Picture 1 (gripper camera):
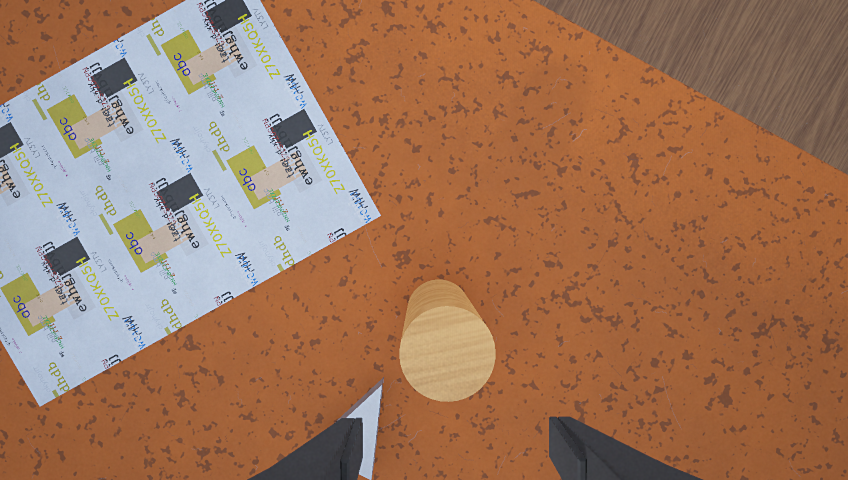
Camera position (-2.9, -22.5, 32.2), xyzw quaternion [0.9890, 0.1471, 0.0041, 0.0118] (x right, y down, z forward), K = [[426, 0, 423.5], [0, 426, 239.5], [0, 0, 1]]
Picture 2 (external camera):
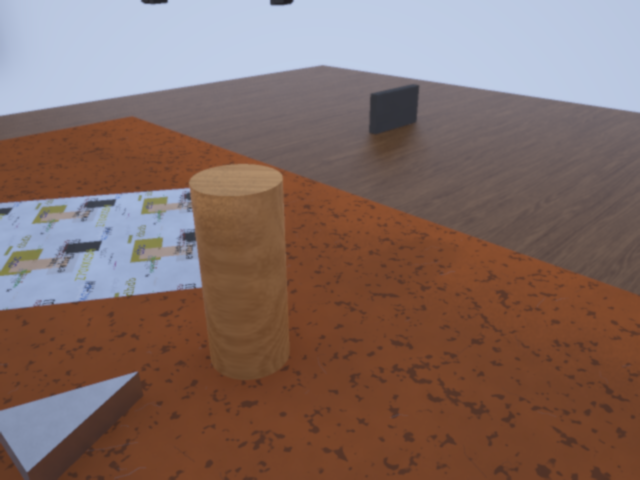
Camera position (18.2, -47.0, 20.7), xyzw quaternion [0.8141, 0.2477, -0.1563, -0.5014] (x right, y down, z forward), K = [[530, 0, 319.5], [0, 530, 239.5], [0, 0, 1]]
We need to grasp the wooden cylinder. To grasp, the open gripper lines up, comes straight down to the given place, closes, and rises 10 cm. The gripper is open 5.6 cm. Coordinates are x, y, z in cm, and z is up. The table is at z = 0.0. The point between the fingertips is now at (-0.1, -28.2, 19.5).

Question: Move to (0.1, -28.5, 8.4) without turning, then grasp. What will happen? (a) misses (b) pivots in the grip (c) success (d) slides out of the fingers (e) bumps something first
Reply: c
